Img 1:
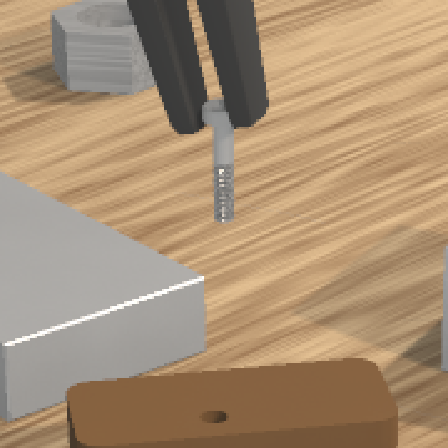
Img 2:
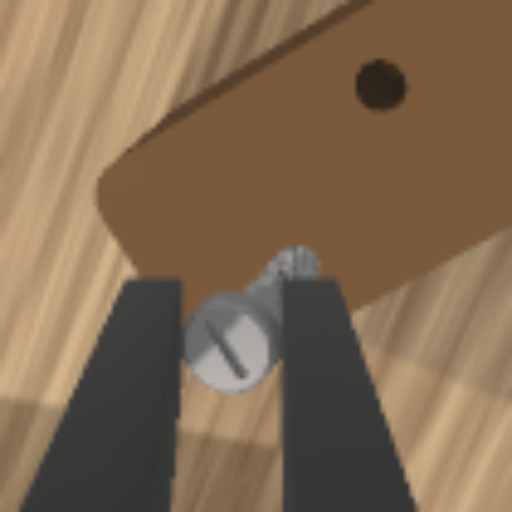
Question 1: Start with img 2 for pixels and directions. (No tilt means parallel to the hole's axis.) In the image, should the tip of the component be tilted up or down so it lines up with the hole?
up
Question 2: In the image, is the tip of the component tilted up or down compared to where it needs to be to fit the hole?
down
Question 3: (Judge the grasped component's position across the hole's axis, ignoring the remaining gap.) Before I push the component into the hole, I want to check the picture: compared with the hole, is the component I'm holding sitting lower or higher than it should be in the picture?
lower
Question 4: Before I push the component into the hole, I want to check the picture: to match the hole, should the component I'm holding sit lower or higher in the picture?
higher
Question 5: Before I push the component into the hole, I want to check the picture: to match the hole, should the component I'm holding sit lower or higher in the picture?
higher
